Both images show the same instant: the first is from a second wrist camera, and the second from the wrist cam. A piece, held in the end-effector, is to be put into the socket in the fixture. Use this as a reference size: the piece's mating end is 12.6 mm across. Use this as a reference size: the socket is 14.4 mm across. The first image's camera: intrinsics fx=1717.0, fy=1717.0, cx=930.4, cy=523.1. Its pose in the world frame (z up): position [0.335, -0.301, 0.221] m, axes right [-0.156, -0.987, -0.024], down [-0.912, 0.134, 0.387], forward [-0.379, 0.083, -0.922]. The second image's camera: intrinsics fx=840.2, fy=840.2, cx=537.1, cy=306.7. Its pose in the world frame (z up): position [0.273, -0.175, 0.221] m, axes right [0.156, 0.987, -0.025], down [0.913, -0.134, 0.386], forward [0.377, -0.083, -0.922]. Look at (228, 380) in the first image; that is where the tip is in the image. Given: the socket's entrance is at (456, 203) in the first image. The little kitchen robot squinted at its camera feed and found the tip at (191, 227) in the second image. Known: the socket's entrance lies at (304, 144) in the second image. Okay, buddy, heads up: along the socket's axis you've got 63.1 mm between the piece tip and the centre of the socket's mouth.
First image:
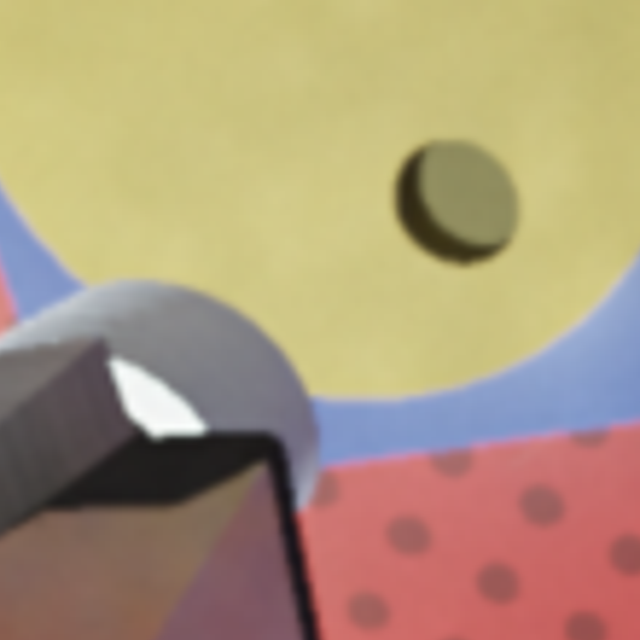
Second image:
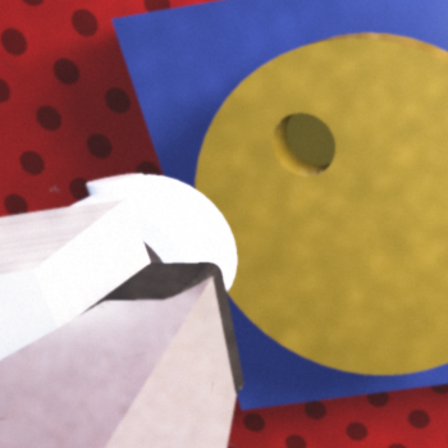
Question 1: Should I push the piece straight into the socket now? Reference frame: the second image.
Yes. It's lined up and straight, so slide it straight in.
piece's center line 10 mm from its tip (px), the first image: (172, 424)
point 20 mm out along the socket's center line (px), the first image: (401, 246)
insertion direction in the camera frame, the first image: [0.02, -0.39, 0.92]
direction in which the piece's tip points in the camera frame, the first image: [0.02, -0.39, 0.92]
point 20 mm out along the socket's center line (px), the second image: (276, 165)
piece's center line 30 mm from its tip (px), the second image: (92, 298)
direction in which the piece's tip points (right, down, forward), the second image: [0.03, -0.38, 0.92]
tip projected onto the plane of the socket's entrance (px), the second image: (304, 144)
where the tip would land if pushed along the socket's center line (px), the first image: (456, 204)
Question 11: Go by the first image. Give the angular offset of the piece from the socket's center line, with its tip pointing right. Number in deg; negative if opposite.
0
